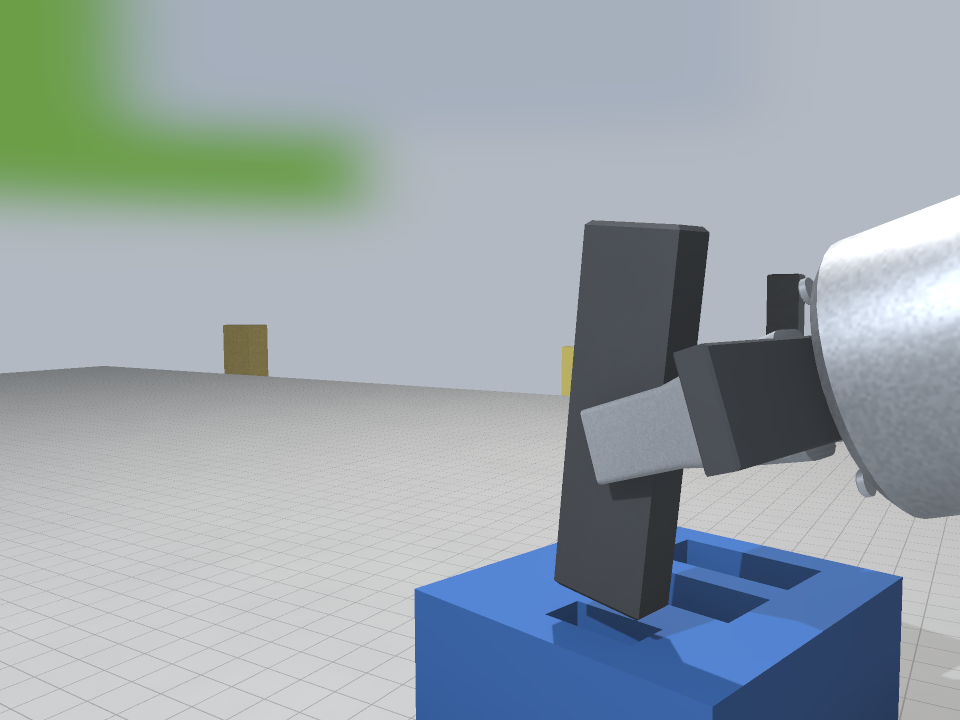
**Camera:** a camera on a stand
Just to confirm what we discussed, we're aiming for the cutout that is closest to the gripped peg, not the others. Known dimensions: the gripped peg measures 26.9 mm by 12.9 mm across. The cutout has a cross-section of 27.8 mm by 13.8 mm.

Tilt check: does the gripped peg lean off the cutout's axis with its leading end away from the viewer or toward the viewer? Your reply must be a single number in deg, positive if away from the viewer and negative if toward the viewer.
+5
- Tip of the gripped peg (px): (609, 596)

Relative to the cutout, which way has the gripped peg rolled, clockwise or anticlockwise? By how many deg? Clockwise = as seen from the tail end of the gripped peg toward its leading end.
0°
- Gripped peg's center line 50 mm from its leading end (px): (627, 407)
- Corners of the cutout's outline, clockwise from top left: (544, 614), (577, 600), (662, 629), (631, 645)

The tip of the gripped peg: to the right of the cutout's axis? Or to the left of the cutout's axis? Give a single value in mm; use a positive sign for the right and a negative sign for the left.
+2

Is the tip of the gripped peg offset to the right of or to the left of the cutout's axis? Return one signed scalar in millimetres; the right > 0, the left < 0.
+2

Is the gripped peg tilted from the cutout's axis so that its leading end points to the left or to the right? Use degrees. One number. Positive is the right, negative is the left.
-5
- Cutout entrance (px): (602, 621)

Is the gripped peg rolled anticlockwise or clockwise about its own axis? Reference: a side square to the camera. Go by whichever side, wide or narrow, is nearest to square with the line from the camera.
Clockwise
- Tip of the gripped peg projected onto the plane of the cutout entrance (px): (609, 624)

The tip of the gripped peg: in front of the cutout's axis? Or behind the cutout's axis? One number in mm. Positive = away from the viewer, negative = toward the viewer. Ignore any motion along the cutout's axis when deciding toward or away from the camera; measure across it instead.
-2

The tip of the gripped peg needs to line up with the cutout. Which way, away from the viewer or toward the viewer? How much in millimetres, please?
Away, 2 mm
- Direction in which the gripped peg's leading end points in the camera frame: [-0.07, 0.98, 0.16]
